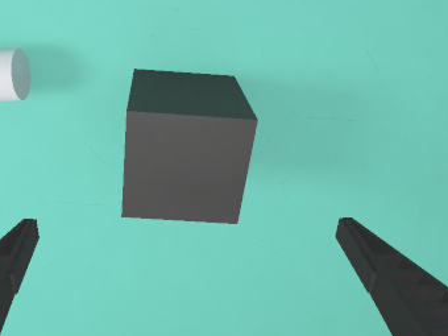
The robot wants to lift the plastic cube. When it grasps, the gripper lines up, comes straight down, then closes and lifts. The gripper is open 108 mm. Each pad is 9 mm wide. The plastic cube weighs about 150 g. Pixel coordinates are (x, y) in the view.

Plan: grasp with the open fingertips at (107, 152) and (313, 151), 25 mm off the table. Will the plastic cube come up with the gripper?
Yes
